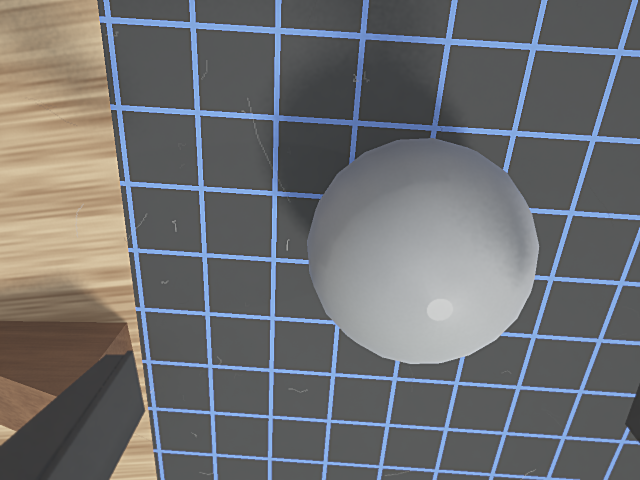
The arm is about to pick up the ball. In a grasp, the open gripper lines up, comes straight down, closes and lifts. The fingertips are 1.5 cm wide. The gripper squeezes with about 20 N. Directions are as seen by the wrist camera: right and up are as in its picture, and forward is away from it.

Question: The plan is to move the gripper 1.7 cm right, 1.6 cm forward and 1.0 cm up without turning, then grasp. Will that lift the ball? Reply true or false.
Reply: false

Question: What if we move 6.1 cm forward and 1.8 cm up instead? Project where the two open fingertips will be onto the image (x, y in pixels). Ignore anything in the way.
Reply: (214, 269) and (502, 274)
